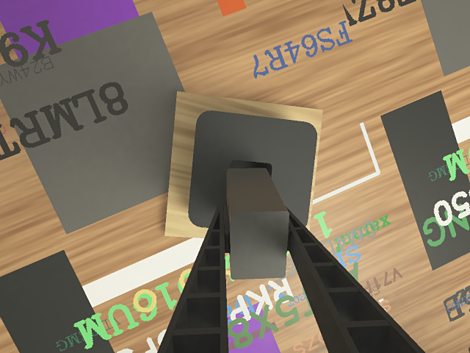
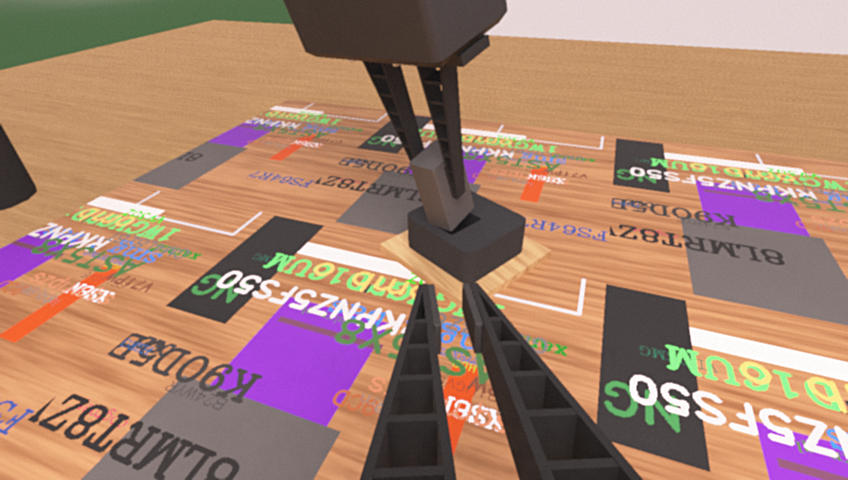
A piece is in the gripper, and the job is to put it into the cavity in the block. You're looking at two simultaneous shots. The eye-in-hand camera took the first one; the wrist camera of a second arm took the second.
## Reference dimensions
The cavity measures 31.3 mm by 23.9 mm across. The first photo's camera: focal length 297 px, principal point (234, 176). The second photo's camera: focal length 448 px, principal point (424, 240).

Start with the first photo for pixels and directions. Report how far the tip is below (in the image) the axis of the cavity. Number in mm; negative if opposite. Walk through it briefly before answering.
Tip at (246, 193), cavity at (249, 189)
Gap along the axis ≈ 4.7 mm
Pushed straight in, it lands at (245, 192)
Its miss has a component of 3.3 px down in the image
Scale that way ≈ 1.77 px/mm
Offset = 3.3 / 1.77 = 1.9 mm
Answer: 1.9
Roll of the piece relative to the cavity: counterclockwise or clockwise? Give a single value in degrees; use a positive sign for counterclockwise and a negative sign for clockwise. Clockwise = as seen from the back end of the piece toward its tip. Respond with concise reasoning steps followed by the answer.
Across its tip, its midline runs from (226, 194) to (266, 193)
Matched to the cavity, that would run from (226, 191) to (265, 195)
So it's rolled about 7° counterclockwise
Answer: 7
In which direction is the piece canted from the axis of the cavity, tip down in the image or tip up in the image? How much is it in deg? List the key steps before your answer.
Tip at (246, 193)
50 mm back along its center line: (258, 242)
If it were straight, that would be at (269, 209)
The difference has a component of 33.4 px down in the image
At about 2.57 px/mm, that's 33.4 / 2.57 = 13.0 mm
Its back end leans asin(13.0 / 50) = 15° that way, so its tip points up in the image
Answer: Up, 15°
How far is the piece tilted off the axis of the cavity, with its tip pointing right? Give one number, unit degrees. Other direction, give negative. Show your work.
Tip at (246, 193)
50 mm back along its center line: (258, 242)
If it were straight, that would be at (269, 209)
The difference has a component of 10.3 px left
At about 2.55 px/mm, that's 10.3 / 2.55 = 4.0 mm
Its back end leans asin(4.0 / 50) = 5° that way, so its tip points right
Answer: 5
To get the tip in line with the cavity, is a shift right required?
Yes
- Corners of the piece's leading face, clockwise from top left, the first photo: (226, 168), (267, 167), (265, 217), (226, 218)
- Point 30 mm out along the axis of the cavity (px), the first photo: (261, 196)
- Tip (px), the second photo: (451, 214)
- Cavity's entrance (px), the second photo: (455, 220)
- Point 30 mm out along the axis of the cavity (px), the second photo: (456, 184)
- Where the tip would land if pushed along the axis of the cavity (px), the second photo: (451, 220)
